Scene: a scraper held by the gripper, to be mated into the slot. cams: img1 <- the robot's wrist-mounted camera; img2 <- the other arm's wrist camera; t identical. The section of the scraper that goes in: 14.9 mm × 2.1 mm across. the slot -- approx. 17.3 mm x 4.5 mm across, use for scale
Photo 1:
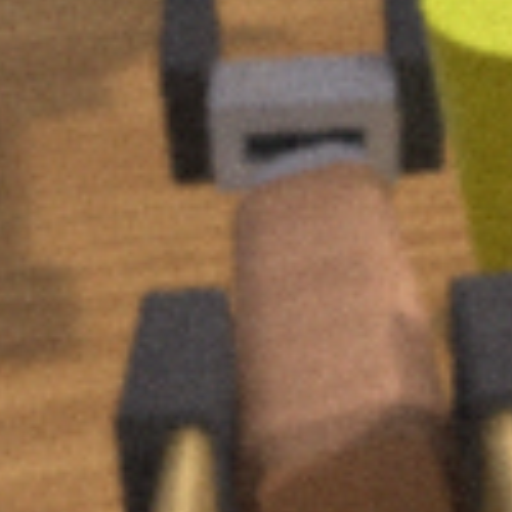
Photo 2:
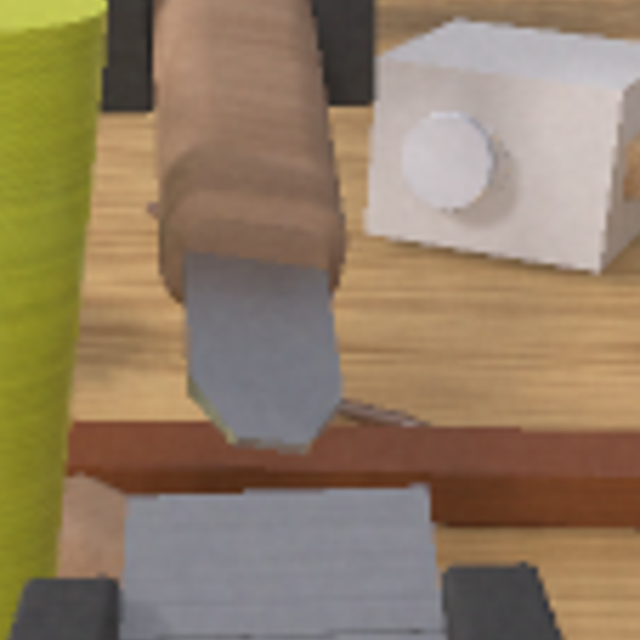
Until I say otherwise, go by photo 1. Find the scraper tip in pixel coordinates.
[307, 153]
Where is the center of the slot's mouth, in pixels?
[304, 145]
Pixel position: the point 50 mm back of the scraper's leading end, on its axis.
[324, 280]
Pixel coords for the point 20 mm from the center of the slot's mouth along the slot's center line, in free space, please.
[304, 190]
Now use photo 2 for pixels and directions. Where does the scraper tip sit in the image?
[270, 444]
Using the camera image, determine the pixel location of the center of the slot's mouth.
[279, 547]
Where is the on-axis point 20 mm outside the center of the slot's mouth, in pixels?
[274, 417]
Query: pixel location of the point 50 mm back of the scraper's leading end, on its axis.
[245, 171]
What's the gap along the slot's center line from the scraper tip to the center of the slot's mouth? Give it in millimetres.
12.0 mm
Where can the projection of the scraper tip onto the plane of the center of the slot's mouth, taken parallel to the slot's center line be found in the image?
[272, 525]
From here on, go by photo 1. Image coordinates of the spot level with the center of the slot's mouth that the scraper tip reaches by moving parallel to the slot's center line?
[307, 127]
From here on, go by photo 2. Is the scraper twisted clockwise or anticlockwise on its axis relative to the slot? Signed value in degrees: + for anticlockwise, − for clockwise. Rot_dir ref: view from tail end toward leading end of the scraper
+13
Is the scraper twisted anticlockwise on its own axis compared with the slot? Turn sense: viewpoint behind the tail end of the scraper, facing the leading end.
Yes
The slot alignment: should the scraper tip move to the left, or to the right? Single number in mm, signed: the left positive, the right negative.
-0.5
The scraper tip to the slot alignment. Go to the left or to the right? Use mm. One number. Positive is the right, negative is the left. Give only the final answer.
+0.5
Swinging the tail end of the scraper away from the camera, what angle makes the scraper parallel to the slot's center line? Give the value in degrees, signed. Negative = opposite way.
+1
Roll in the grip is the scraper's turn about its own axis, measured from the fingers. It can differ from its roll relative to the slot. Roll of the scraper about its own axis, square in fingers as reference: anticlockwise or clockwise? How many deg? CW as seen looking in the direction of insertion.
Anticlockwise, 13°
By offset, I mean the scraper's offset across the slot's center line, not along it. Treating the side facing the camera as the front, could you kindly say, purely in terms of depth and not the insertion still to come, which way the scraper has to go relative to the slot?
Toward the back
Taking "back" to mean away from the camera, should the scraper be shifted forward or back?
back
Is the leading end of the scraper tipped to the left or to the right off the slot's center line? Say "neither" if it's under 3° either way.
neither
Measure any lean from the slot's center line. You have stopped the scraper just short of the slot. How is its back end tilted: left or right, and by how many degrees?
Left, 2°
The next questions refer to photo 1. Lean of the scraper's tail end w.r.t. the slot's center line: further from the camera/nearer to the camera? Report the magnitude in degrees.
Nearer, 1°
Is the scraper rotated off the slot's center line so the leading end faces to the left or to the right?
Left
